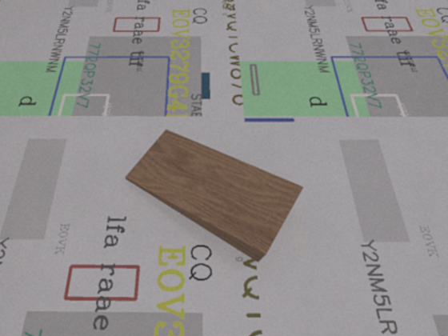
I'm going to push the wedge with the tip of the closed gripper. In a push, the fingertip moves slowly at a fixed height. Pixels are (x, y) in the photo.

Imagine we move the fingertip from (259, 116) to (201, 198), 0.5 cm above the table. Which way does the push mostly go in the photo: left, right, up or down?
down

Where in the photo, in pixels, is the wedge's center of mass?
(224, 195)

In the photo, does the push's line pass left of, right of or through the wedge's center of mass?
Left of it

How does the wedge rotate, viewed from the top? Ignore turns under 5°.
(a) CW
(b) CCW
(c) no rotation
b
